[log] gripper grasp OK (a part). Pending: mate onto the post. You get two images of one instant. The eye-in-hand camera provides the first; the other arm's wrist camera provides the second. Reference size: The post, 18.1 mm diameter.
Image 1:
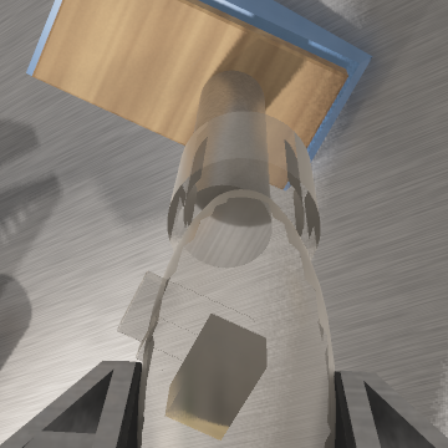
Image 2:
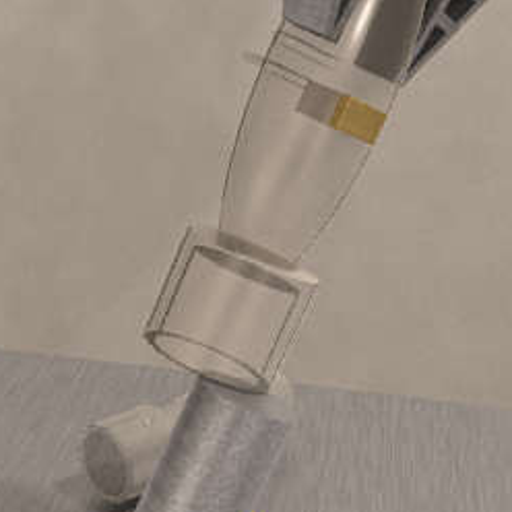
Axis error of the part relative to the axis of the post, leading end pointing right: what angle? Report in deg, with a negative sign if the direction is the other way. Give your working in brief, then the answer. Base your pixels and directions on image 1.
Leading end at [245, 171]
50 mm back along its center line: [237, 356]
If it were straight, that would be at [243, 361]
The difference has a component of 5.5 px left
At about 8.47 px/mm, that's 5.5 / 8.47 = 0.6 mm
Its tail end leans asin(0.6 / 50) = 1° that way, so its leading end points right
Answer: 1

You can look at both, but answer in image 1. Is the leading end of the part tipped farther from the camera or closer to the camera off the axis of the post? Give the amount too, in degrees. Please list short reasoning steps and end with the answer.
Leading end at [245, 171]
50 mm back along its center line: [237, 356]
If it were straight, that would be at [243, 361]
The difference has a component of 5.0 px closer to the camera
At about 6.87 px/mm, that's 5.0 / 6.87 = 0.7 mm
Its tail end leans asin(0.7 / 50) = 1° that way, so its leading end points farther from the camera
Answer: 1° farther

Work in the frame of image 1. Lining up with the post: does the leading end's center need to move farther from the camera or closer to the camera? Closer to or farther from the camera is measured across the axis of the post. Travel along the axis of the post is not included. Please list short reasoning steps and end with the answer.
Image 1: leading end at [245, 171], post at [224, 227]
Image 2: leading end at [207, 360], post at [248, 395]
Let g be the gap along the axis, d the offset away from image 1's camera, and s the offset to the right in image 1
s ≈ 3.5 mm
In image 1 it looks -10.4 mm out along the axis: 0.52 g + 0.86 d - 0.02 s = -10.4
In image 2 it looks 2.5 mm out along the axis: 0.97 g - 0.11 d + 0.2 s = 2.5
Solving: g = 0.5 mm, d = -12.3 mm
Answer: Farther
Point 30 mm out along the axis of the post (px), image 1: [218, 331]
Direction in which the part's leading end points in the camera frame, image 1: [0.11, -0.31, 0.94]
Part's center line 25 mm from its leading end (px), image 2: [265, 227]
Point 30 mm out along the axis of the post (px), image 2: [326, 229]
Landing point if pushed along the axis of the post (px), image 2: [206, 362]
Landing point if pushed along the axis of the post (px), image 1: [245, 170]
